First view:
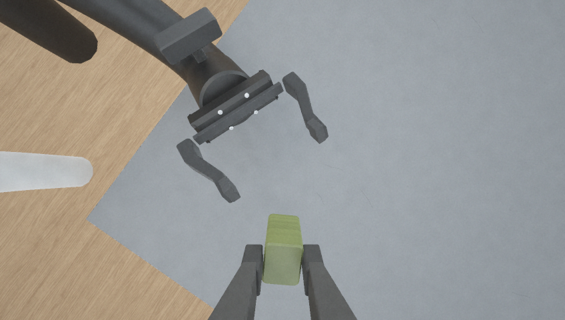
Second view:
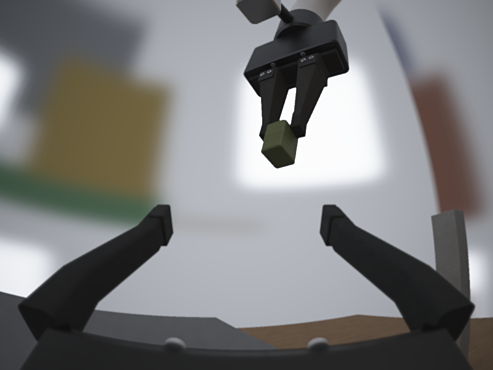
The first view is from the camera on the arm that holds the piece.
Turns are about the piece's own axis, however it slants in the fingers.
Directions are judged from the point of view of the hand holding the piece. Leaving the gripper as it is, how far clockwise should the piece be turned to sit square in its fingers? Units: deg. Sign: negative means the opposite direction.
-5.7
